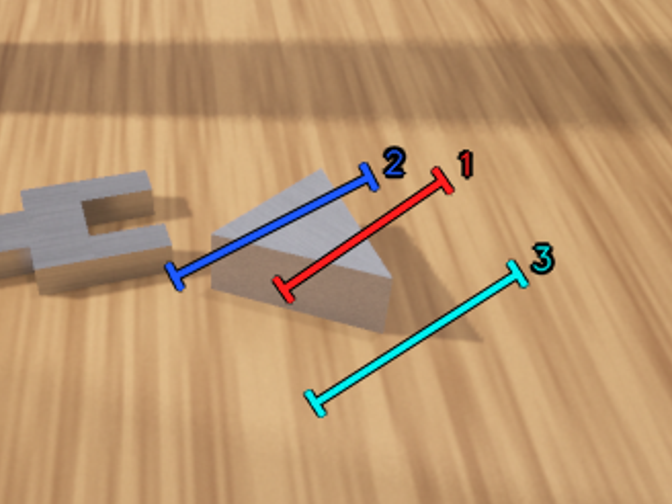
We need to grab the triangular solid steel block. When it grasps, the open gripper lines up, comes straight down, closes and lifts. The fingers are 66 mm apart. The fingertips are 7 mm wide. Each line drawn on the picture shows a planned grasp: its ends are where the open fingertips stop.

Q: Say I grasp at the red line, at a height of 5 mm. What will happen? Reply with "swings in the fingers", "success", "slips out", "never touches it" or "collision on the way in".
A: collision on the way in
